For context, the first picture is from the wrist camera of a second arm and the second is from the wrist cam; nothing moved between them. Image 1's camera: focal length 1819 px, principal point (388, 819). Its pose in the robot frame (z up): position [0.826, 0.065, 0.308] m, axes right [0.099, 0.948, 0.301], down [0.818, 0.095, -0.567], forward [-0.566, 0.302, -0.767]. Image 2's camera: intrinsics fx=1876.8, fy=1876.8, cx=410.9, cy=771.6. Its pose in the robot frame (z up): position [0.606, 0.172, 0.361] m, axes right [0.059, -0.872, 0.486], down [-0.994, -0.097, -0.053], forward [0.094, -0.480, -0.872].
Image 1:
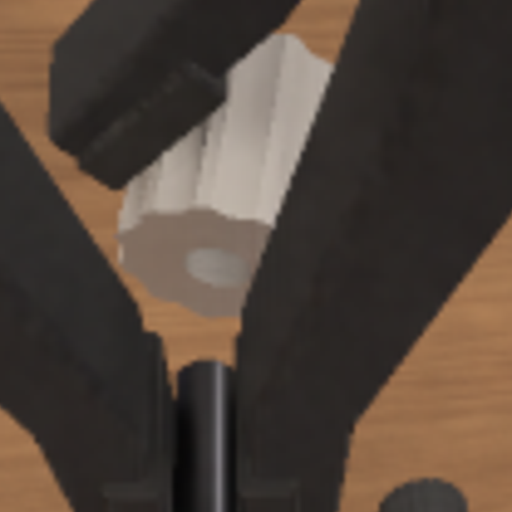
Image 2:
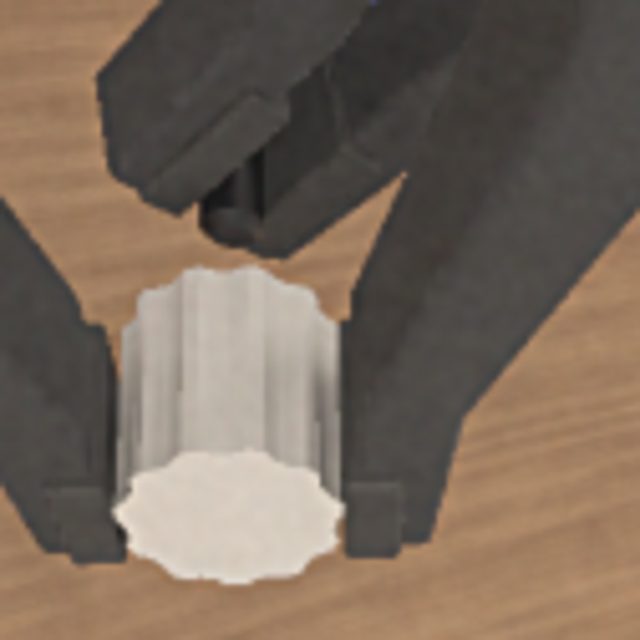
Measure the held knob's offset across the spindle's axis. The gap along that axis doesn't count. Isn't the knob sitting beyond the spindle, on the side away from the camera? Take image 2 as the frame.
No
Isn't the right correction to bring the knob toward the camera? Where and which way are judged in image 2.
No
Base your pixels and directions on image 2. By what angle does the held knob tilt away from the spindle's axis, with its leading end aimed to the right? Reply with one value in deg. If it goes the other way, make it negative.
1
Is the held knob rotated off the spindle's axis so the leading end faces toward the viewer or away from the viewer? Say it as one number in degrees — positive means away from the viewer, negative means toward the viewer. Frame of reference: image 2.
14
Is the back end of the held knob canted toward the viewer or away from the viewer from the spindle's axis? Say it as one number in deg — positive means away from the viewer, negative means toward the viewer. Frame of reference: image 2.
-14
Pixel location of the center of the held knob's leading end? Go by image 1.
(217, 267)
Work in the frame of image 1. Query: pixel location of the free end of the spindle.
(207, 371)
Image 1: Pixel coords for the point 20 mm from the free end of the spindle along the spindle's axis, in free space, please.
(208, 223)
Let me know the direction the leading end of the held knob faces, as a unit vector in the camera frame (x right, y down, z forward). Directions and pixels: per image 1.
[-0.13, 0.96, -0.25]
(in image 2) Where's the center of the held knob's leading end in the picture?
(231, 342)
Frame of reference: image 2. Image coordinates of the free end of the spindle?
(231, 236)
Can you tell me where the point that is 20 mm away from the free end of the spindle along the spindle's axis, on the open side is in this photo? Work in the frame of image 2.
(233, 412)
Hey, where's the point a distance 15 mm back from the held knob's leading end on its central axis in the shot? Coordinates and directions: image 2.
(230, 459)
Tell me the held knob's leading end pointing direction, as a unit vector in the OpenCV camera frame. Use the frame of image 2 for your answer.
[-0.04, -0.88, 0.48]
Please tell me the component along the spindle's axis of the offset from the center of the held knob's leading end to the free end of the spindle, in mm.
13
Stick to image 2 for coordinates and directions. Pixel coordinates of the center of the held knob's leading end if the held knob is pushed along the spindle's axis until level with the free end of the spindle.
(230, 228)
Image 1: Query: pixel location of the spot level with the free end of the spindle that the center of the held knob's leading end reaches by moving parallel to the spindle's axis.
(218, 364)
